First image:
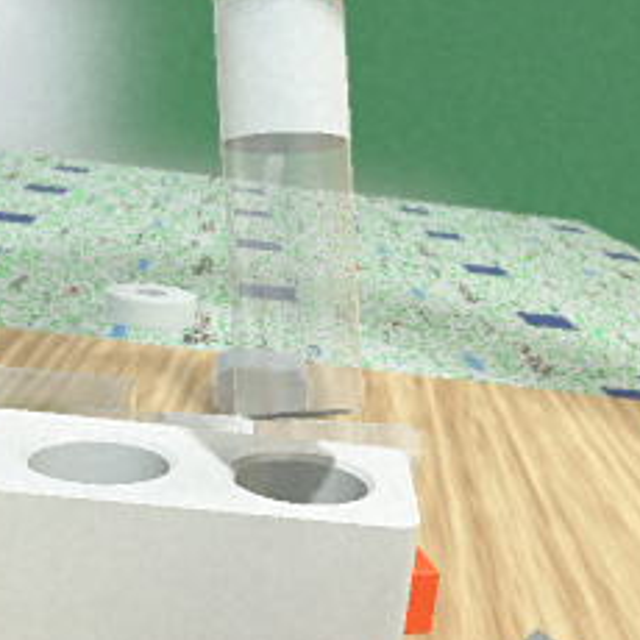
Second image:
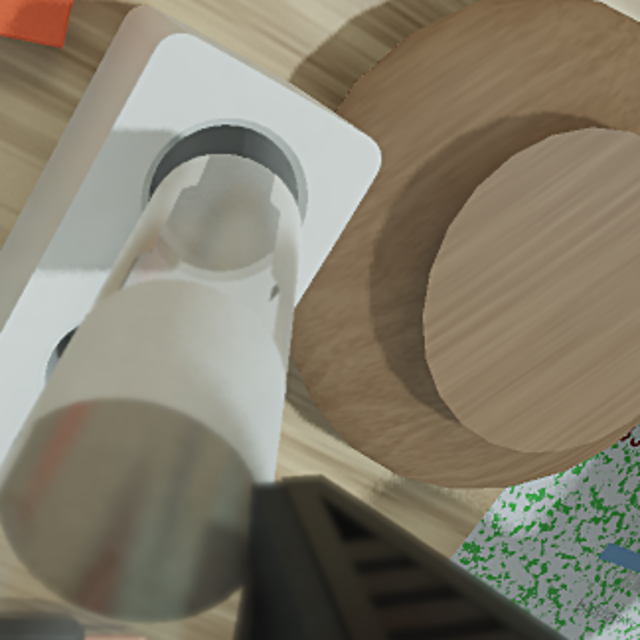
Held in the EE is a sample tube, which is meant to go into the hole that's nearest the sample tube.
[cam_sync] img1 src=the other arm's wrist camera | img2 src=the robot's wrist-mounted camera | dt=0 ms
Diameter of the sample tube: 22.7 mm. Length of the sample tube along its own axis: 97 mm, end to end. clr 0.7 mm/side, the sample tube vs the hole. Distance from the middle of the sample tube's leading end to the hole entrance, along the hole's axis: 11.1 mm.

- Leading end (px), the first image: (300, 414)
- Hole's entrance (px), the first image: (302, 476)
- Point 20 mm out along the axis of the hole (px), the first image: (315, 369)
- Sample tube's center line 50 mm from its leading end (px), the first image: (285, 134)
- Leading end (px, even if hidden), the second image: (224, 227)
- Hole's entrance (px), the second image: (225, 201)
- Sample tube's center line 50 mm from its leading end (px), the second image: (171, 390)
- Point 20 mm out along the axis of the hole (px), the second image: (252, 242)
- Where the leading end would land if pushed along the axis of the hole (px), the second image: (211, 206)
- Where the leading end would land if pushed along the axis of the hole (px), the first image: (293, 472)

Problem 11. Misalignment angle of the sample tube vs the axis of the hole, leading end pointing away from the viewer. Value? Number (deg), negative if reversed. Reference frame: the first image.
-13.4

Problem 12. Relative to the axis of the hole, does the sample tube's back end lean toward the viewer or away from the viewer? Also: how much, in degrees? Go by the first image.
Away, 13.4°

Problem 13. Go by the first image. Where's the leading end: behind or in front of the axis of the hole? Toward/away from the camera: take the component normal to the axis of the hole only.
Behind

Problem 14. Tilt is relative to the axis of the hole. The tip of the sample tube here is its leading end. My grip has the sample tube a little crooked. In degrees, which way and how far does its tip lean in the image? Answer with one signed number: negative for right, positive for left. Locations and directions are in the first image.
-9.8°

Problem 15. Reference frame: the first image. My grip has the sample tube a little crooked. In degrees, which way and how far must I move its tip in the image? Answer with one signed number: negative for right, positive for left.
9.8°
